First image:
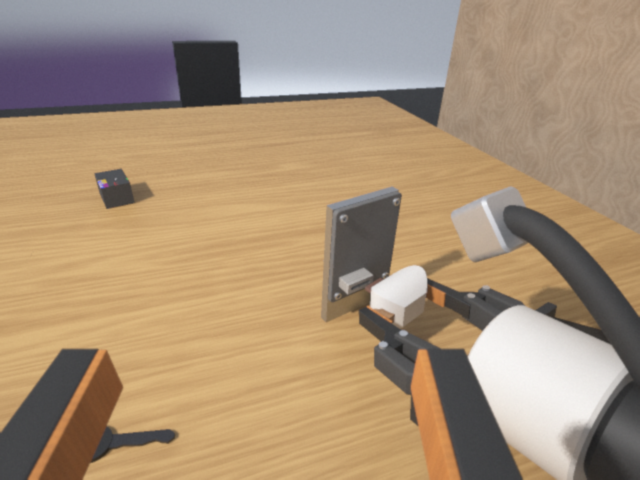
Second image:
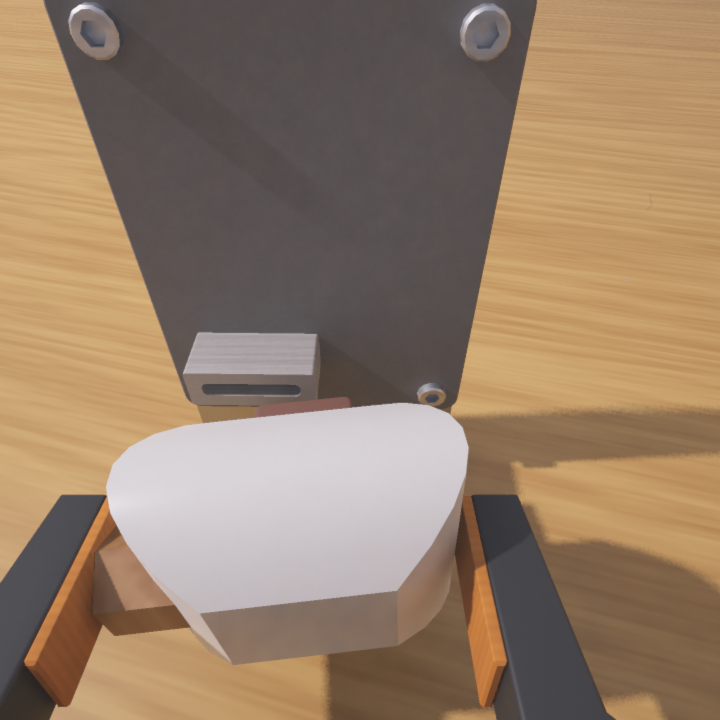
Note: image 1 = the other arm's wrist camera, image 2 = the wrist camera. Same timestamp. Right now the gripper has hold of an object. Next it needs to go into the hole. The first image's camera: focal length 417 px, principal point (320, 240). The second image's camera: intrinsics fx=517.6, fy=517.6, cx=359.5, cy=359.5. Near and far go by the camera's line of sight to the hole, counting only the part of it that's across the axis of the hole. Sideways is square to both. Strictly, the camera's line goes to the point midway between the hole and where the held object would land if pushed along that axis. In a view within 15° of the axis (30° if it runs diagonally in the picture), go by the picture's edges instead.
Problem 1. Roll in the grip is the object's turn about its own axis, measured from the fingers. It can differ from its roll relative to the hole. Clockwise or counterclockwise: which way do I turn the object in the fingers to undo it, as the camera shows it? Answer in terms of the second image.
clockwise
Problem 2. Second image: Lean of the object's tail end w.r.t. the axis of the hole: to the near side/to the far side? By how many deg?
4 degrees to the near side
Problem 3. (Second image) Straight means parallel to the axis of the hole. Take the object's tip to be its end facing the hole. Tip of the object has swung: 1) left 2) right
1
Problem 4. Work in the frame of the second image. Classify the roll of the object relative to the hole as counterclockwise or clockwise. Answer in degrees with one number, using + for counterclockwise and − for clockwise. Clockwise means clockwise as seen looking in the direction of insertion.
3
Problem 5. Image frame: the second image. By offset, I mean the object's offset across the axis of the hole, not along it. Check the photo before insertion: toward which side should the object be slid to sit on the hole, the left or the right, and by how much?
The left, 9.3 mm
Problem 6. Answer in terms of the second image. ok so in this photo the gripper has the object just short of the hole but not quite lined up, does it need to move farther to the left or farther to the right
farther to the left
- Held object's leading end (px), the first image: (373, 283)
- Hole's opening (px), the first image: (360, 284)
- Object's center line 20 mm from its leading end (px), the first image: (395, 297)
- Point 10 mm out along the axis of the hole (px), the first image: (370, 292)
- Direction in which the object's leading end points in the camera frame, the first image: [-0.65, -0.39, 0.65]
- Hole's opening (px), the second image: (251, 390)
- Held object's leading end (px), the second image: (304, 406)
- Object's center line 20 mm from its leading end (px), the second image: (306, 510)
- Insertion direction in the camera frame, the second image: [0.02, -0.70, 0.71]
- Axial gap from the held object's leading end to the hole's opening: 2.2 mm
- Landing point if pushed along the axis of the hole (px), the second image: (305, 396)
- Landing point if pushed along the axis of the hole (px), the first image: (370, 282)
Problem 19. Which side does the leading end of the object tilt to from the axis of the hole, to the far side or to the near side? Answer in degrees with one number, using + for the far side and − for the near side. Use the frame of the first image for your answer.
-2
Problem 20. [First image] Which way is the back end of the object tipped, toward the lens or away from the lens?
Away from the lens
